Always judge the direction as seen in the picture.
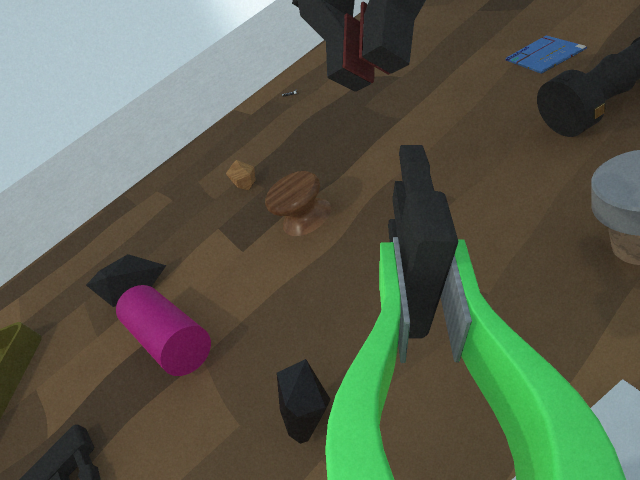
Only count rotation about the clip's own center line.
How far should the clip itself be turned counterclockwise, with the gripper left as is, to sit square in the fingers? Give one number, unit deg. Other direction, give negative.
5
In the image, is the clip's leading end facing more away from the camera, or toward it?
Away
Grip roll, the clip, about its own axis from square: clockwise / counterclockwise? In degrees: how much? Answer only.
Clockwise, 5 deg
